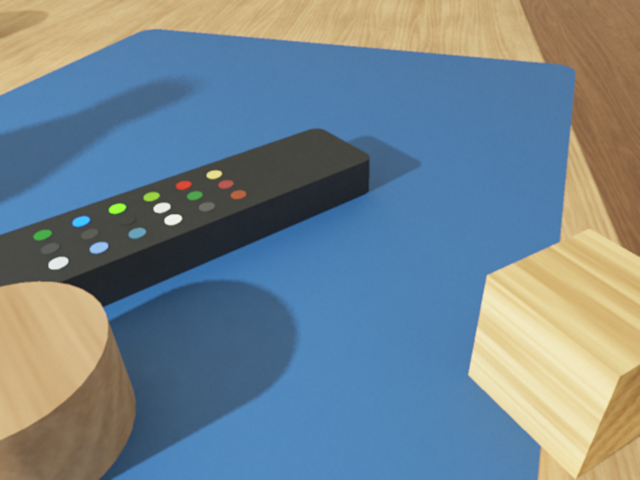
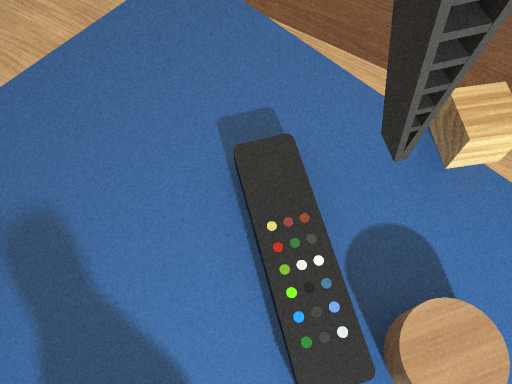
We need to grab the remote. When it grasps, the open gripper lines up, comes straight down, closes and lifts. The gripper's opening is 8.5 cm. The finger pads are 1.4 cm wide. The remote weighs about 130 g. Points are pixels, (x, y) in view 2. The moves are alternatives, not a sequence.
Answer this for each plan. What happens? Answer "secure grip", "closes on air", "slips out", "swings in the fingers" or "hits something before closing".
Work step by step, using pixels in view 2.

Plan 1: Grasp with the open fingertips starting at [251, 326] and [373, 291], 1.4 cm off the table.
Way in: clear.
The fingers overlap it by 0.6 cm from their tips.
Width at the pads: 4.7 cm
Once gripped, the pads press on it head-on.
Weight: about 130 g
Center of mass: [295, 252], 4.2 cm horizontally from the middle of where it's gripped
The pads can hold that.
Answer: secure grip

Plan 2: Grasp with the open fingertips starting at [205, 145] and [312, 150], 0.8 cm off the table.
Way in: clear.
The fingers overlap it by 1.1 cm from their tips.
They meet a corner or a slope.
That's too steep for friction to hold.
Answer: slips out

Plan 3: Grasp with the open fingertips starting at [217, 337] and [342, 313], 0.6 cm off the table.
Way in: a finger hits the remote at [344, 299].
Answer: hits something before closing
